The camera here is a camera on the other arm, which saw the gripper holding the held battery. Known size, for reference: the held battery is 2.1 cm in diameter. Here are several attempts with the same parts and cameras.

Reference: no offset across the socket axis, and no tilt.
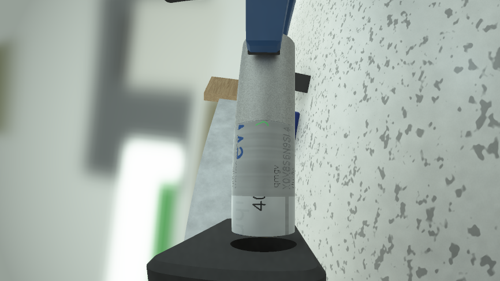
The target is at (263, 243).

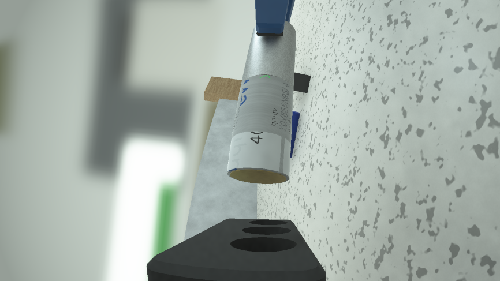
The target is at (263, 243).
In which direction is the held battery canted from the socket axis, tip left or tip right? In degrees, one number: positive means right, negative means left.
-4

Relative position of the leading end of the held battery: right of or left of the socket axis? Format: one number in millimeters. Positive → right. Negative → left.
-1.9

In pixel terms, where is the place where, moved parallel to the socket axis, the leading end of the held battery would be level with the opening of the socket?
(257, 243)

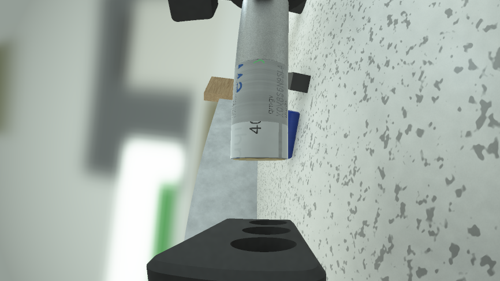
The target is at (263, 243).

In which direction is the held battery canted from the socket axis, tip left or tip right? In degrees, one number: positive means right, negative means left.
1

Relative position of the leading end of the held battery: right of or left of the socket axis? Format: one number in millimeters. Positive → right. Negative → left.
-1.6

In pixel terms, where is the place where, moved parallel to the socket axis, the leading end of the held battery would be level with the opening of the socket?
(258, 239)

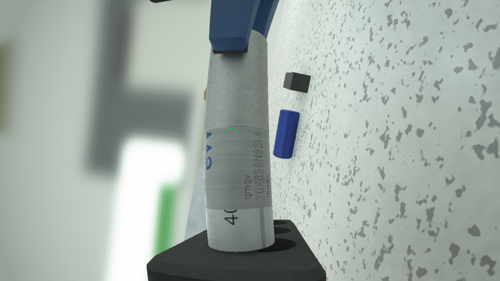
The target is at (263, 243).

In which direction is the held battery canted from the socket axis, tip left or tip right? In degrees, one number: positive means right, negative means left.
3

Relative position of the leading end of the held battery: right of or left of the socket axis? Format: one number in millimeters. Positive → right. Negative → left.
-7.1

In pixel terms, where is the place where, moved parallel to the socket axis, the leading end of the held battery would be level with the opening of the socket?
(241, 246)

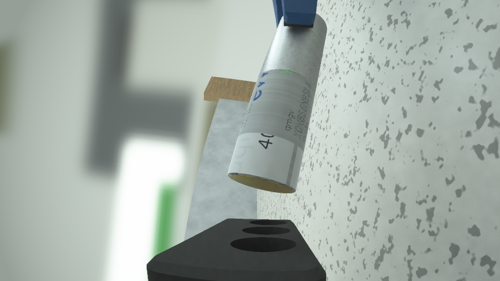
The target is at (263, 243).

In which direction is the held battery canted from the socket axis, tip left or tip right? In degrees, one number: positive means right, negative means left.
-12

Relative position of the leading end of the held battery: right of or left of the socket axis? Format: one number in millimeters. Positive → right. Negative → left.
-0.8

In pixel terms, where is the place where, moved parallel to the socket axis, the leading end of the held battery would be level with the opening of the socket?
(261, 249)

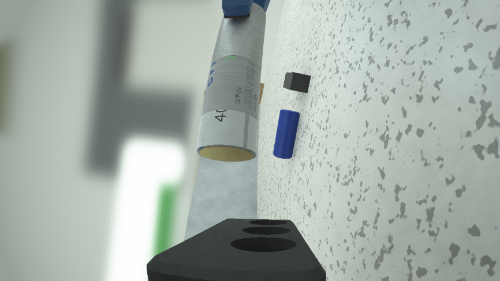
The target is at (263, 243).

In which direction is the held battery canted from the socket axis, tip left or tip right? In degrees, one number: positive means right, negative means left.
-1

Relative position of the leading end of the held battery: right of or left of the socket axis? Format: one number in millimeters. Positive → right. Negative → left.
-12.9

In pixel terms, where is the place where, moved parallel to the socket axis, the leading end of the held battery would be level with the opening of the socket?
(225, 241)

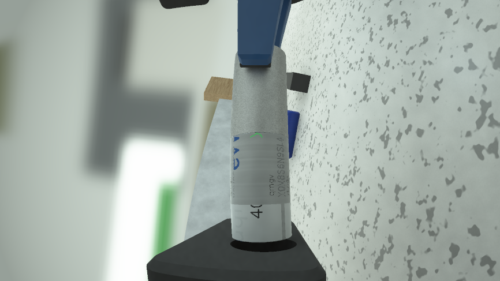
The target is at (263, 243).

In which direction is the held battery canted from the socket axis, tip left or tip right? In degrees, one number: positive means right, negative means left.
2

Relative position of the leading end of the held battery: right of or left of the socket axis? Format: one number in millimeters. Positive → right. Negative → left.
-0.5

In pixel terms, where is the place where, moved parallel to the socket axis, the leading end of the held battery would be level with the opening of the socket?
(262, 240)

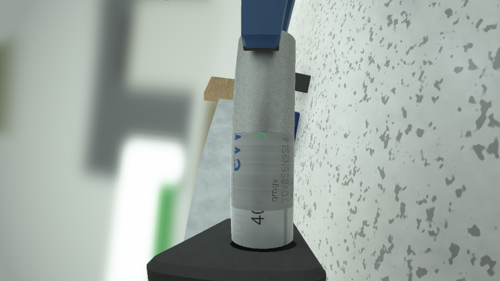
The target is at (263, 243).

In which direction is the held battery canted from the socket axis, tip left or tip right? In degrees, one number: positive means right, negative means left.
0

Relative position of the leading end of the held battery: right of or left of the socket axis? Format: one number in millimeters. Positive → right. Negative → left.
-0.3

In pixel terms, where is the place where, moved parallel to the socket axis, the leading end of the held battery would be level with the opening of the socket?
(262, 242)
